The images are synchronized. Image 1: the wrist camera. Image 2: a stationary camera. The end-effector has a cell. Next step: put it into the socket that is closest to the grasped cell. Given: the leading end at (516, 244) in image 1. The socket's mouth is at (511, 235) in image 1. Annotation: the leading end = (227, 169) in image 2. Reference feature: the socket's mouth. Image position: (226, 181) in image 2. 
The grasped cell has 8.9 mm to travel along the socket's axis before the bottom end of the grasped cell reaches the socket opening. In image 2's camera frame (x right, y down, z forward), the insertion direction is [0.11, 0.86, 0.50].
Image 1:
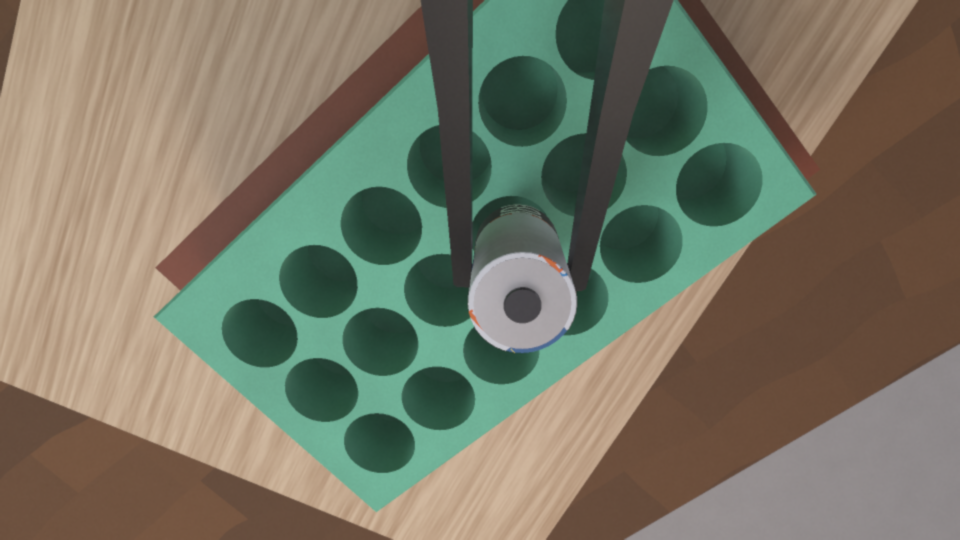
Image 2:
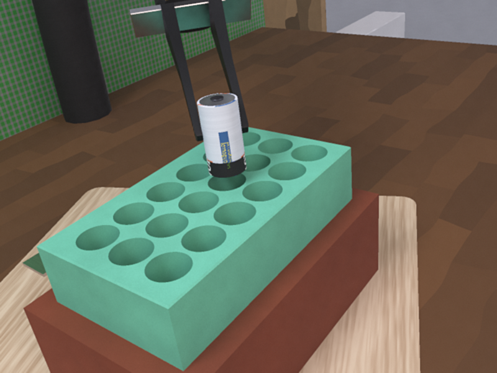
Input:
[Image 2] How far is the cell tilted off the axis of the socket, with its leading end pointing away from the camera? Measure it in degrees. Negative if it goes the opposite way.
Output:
-2
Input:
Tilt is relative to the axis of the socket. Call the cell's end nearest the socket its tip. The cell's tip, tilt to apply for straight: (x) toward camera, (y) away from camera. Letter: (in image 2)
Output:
y
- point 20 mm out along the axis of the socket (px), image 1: (512, 256)
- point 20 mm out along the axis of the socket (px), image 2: (223, 155)
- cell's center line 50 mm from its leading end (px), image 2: (217, 99)
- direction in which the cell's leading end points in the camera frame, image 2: [0.12, 0.88, 0.47]
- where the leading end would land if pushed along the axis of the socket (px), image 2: (229, 180)
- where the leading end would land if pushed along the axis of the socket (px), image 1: (516, 236)
